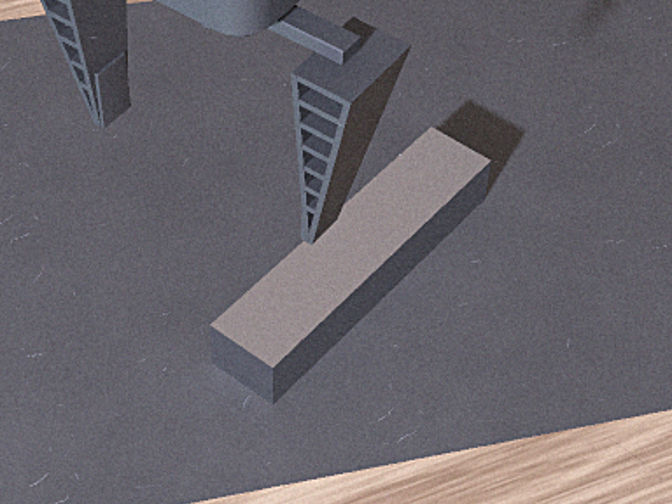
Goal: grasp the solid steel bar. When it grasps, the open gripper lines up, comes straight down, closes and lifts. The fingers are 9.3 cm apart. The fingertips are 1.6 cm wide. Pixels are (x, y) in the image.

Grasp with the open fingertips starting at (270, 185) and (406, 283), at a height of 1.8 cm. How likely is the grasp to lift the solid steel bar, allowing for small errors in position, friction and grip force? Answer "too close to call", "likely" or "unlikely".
too close to call
